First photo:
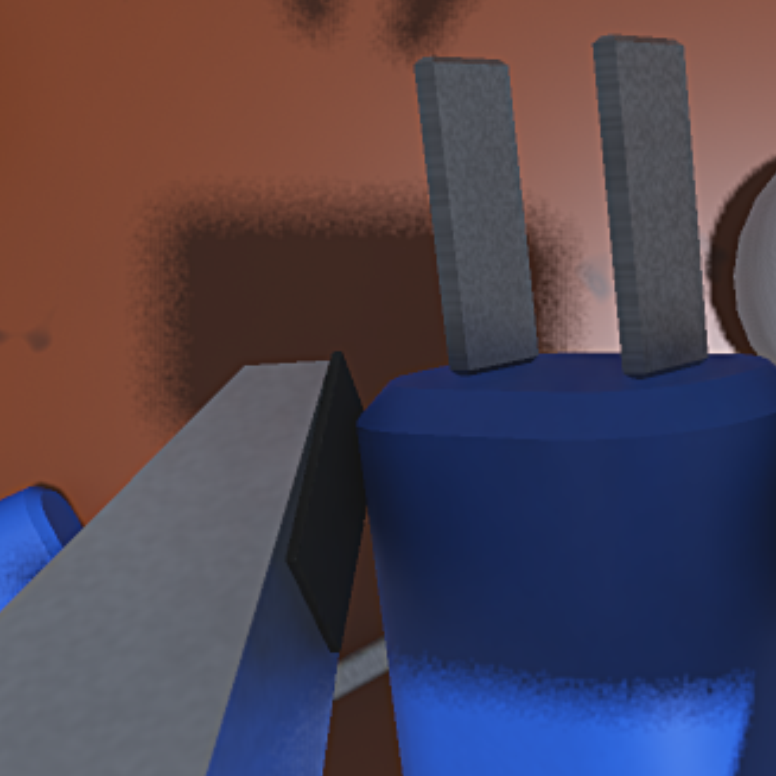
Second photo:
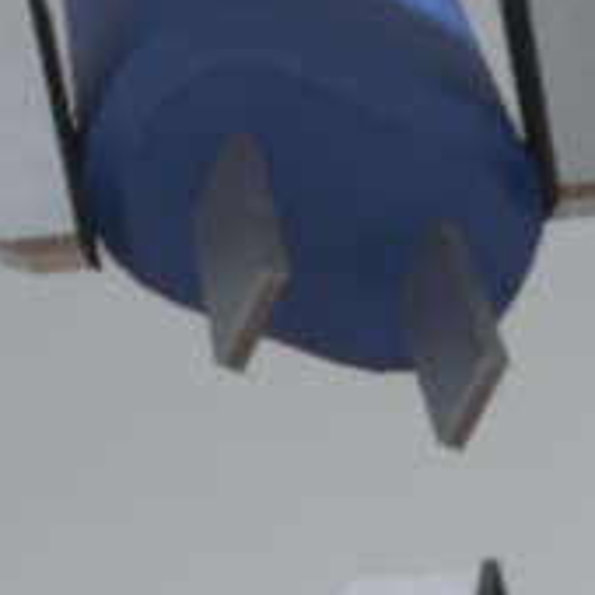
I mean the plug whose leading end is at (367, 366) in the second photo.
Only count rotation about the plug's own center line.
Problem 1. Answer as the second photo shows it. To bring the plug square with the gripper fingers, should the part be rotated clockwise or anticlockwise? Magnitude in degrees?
31.4 degrees anticlockwise
